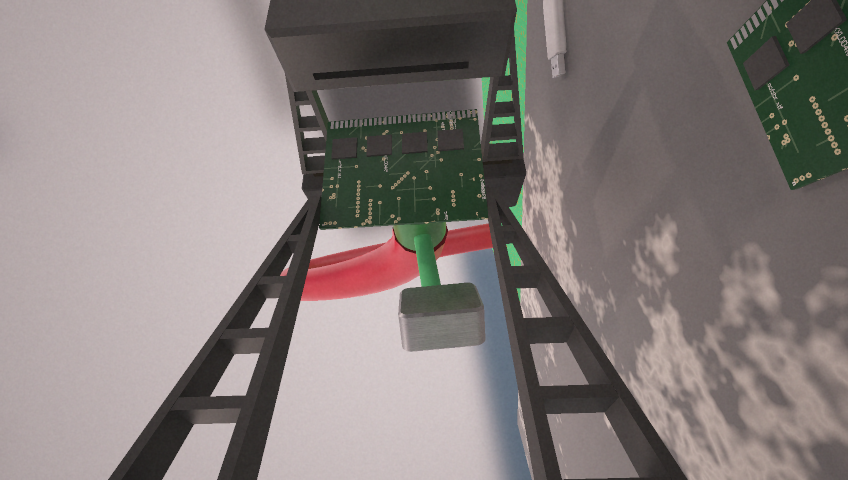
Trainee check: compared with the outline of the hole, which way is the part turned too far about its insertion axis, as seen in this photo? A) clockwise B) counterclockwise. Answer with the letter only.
B
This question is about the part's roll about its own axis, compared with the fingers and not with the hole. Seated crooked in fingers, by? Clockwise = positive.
-2°
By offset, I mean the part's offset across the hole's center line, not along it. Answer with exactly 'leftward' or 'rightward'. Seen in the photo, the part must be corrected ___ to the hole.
leftward
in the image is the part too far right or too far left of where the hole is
too far right
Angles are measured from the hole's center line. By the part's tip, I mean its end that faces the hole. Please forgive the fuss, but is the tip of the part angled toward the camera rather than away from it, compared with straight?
Yes
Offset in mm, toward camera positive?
-9.1 mm
